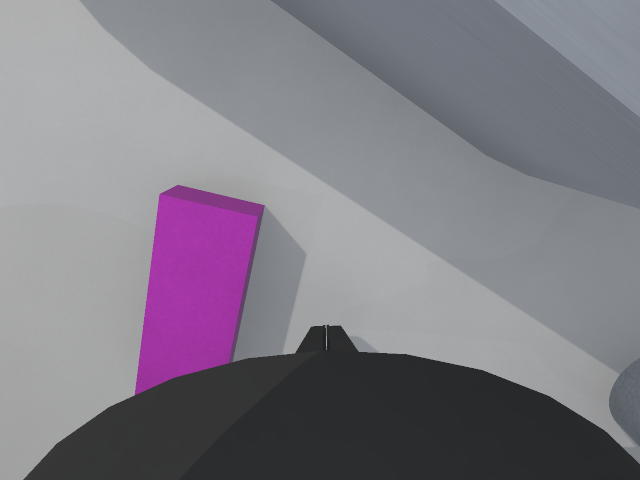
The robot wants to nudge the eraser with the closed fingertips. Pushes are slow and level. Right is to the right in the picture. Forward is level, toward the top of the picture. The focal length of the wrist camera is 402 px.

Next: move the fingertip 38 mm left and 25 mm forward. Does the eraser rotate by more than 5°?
Yes.
